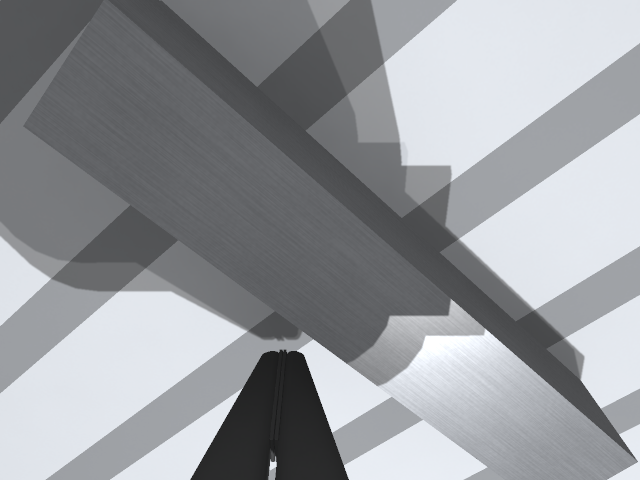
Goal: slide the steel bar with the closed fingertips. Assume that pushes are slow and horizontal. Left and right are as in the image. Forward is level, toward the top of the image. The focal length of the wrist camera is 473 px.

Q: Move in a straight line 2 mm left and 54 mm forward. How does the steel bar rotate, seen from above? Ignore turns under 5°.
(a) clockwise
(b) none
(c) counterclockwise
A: a

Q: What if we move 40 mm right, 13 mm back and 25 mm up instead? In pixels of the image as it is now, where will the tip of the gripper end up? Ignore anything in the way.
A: (445, 471)

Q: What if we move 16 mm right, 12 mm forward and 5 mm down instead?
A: (343, 313)

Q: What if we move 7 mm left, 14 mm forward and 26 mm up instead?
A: (241, 389)
